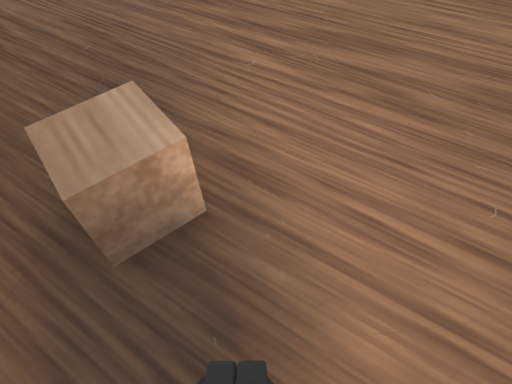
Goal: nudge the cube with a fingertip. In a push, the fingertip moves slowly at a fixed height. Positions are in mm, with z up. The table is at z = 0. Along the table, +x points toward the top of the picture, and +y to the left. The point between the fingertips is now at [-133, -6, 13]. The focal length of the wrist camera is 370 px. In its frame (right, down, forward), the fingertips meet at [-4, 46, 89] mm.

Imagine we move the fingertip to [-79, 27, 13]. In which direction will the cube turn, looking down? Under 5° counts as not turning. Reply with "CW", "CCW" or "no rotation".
no rotation

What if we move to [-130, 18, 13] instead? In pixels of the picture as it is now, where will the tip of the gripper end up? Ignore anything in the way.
[146, 368]
